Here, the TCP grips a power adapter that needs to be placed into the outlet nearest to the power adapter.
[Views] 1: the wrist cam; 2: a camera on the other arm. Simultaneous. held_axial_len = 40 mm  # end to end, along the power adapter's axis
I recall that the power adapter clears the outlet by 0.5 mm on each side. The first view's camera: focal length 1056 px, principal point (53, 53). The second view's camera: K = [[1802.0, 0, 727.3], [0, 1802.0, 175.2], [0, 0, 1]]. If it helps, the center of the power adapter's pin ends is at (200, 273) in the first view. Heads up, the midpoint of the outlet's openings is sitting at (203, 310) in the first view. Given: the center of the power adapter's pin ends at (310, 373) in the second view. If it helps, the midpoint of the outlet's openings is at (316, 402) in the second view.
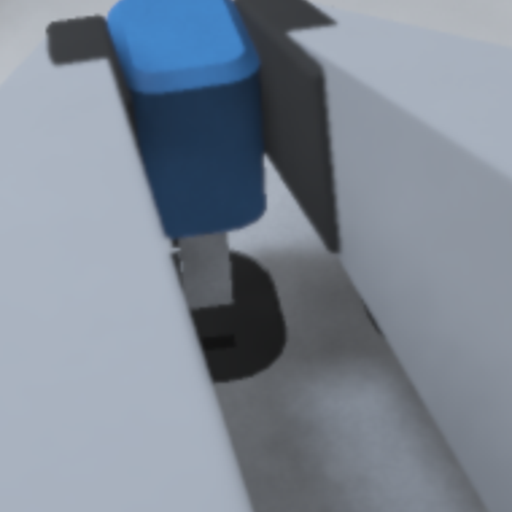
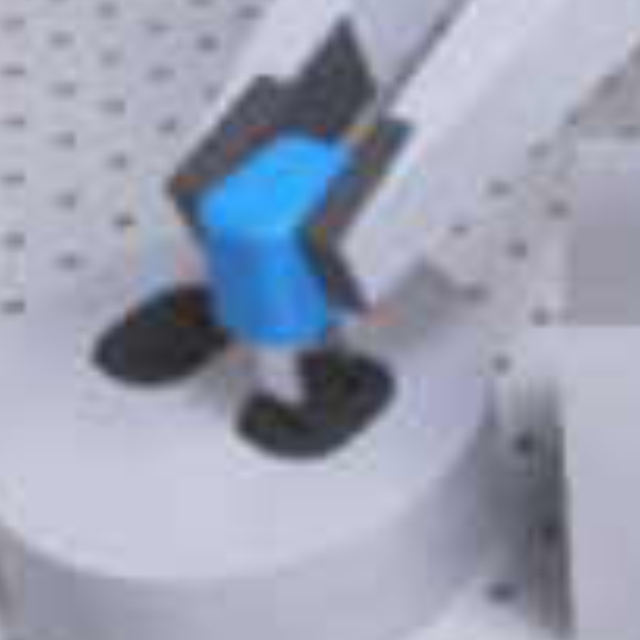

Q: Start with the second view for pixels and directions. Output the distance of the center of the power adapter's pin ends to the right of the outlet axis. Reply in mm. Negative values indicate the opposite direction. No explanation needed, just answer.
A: -0.3

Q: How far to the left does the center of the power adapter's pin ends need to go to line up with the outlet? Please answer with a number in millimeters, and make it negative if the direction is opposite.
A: -0.3

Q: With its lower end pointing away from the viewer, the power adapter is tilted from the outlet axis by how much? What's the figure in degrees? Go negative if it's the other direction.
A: 0

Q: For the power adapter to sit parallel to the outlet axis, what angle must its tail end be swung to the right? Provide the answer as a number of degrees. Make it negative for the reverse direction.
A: 0

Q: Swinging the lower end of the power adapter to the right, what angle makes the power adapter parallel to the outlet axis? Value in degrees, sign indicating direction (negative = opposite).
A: 0

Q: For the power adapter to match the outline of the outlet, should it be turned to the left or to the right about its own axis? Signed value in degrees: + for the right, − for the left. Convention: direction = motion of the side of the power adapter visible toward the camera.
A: -3

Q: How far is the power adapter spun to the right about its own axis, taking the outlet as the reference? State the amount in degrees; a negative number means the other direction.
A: 3
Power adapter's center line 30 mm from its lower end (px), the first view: (184, 92)
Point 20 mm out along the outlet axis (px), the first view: (193, 200)
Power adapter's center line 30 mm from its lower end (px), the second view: (286, 230)
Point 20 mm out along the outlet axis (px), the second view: (301, 311)
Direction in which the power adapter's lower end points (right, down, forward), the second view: [-0.01, 0.80, 0.60]
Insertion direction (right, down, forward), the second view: [-0.01, 0.80, 0.60]
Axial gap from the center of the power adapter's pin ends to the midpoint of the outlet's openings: 6.8 mm
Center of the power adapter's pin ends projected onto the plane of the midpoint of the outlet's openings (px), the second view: (315, 403)
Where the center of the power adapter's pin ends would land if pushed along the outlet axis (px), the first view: (203, 309)
